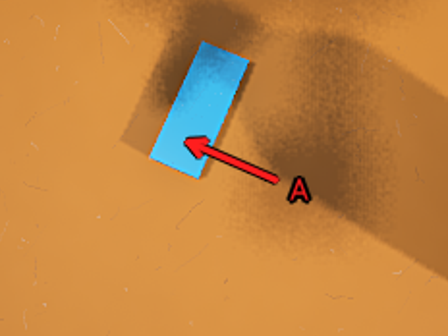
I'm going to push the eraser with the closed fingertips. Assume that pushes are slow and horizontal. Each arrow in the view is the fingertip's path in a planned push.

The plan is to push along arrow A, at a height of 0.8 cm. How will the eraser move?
It slides, and turns clockwise by about 30° (seen from above).

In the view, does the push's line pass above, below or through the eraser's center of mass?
Below it

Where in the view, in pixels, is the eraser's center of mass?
(200, 110)

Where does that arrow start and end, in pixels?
From (275, 179) to (188, 141)
